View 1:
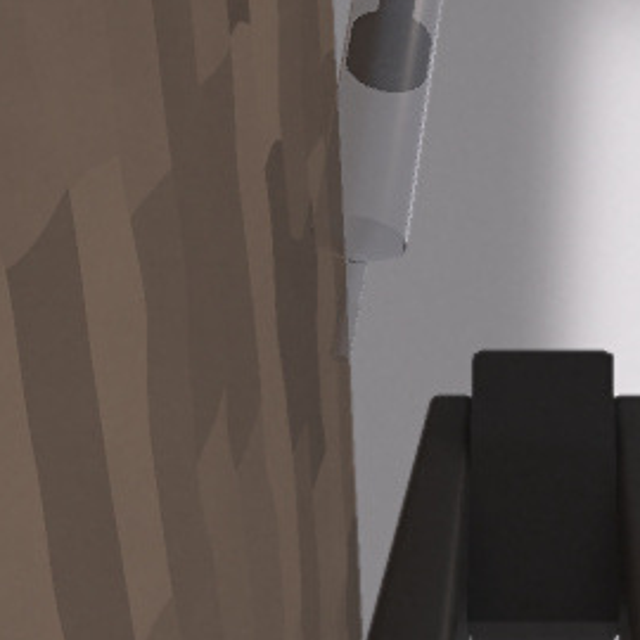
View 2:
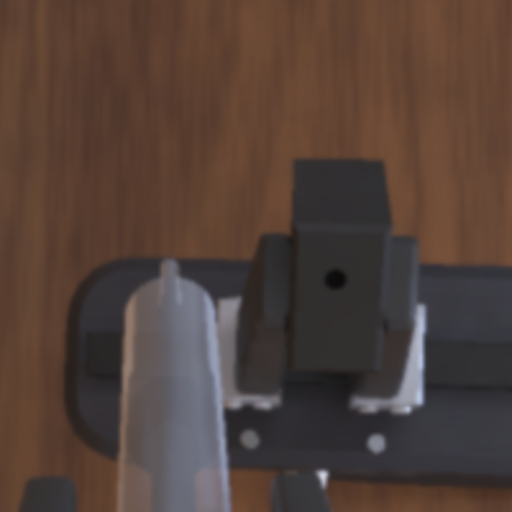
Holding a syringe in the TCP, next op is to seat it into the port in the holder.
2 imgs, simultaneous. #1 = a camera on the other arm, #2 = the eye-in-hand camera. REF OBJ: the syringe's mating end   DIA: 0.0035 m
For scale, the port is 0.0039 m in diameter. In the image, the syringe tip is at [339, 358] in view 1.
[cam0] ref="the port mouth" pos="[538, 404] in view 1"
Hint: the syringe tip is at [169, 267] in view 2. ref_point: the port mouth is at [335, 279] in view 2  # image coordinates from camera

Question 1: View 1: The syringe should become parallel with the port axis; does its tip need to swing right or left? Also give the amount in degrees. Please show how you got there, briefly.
Tip at [339, 358]
50 mm back along its center line: [386, 69]
If it were straight, that would be at [358, 71]
The difference has a component of 28.4 px right
At about 6.38 px/mm, that's 28.4 / 6.38 = 4.5 mm
Its rear end leans asin(4.5 / 50) = 5° that way, so its tip points left
Answer: 5° right
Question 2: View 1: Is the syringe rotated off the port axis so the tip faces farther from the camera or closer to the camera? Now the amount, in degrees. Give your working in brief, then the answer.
Tip at [339, 358]
50 mm back along its center line: [386, 69]
If it were straight, that would be at [358, 71]
The difference has a component of 4.5 px closer to the camera
At about 3.96 px/mm, that's 4.5 / 3.96 = 1.1 mm
Its rear end leans asin(1.1 / 50) = 1° that way, so its tip points farther from the camera
Answer: 1° farther
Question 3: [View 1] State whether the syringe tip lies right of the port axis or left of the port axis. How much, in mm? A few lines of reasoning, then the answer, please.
Tip at [339, 358], port at [538, 404]
Gap along the axis ≈ 9.6 mm
Pushed straight in, it lands at [336, 420]
Its miss has a component of 201.6 px left
Scale that way ≈ 7.22 px/mm
Offset = 201.6 / 7.22 = 27.9 mm
Answer: 27.9 mm left
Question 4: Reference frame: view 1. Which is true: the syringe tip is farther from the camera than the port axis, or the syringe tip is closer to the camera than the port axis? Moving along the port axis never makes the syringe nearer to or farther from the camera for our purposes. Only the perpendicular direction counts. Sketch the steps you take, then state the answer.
View 1: tip at [339, 358], port at [538, 404]
View 2: tip at [169, 267], port at [335, 279]
Let g be the gap along the axis, d the offset away from view 1's camera, and s the offset to the right in view 1
s ≈ -27.9 mm
In view 1 it looks 6.6 mm out along the axis: 0.92 g - 0.38 d - 0.03 s = 6.6
In view 2 it looks -3.9 mm out along the axis: 0.41 g - 0.91 d = -3.9
Solving: g = 9.9 mm, d = 8.7 mm
Answer: Farther
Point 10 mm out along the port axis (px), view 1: [538, 338]
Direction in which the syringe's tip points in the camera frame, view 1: [-0.09, 0.93, -0.35]
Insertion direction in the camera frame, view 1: [0.00, 0.93, -0.37]
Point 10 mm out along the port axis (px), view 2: [336, 303]
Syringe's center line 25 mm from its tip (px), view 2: [170, 334]
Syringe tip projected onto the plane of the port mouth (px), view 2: [174, 245]
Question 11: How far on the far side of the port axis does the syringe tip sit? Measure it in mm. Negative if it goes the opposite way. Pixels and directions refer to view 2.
-4.4
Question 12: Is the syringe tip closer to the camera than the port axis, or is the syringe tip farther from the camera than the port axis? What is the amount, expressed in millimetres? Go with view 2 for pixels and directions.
4.4 mm closer
